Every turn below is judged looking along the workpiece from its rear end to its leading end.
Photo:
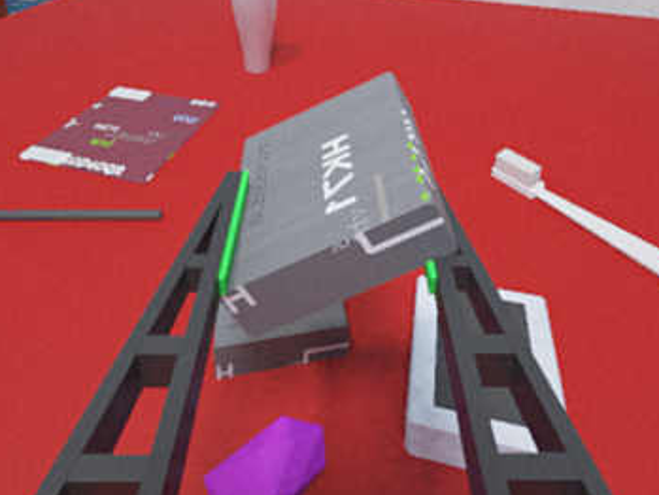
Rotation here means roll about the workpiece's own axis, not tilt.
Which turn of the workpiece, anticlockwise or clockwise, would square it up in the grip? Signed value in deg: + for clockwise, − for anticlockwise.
27
